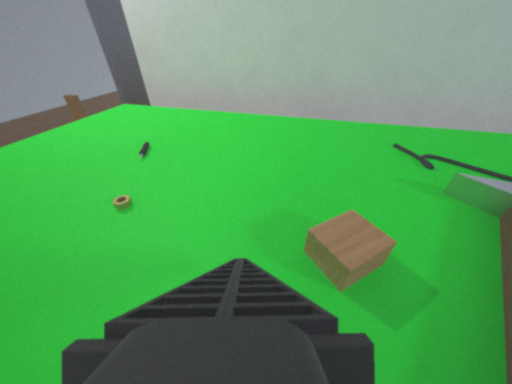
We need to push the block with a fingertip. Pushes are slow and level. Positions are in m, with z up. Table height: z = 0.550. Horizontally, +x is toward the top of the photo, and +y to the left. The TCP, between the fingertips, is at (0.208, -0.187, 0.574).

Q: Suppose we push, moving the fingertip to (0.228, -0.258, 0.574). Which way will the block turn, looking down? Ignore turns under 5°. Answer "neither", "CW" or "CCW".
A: neither

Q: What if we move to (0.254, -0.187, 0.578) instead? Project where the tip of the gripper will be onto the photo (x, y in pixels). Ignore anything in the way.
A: (242, 219)
